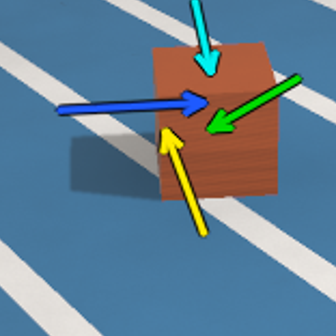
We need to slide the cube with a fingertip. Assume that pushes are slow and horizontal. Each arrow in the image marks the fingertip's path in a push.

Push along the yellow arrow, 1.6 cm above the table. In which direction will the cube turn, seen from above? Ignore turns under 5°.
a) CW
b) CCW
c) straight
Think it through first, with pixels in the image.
The push goes from (203, 232) to (165, 131).
In the image, it goes mostly up.
The center of mass is at (213, 119).
The push's line passes left of the center of mass.
Pushing up, left of the center of mass, turns it clockwise.
Answer: a
